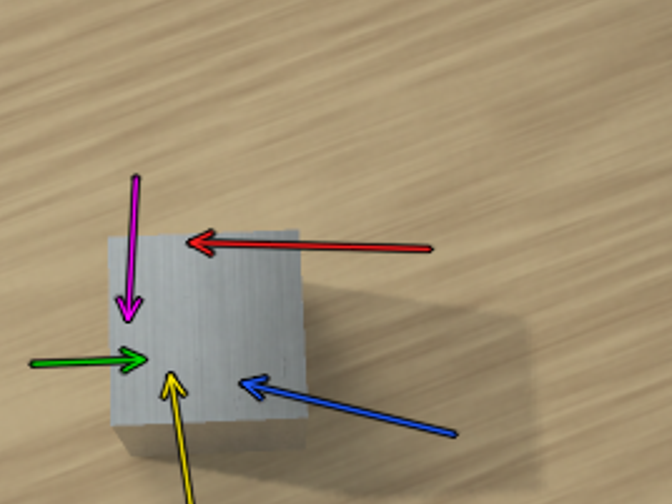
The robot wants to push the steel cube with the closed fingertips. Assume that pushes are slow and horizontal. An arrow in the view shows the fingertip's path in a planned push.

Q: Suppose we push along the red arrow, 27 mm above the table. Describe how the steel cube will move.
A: It slides, and turns counterclockwise by about 55° (seen from above).
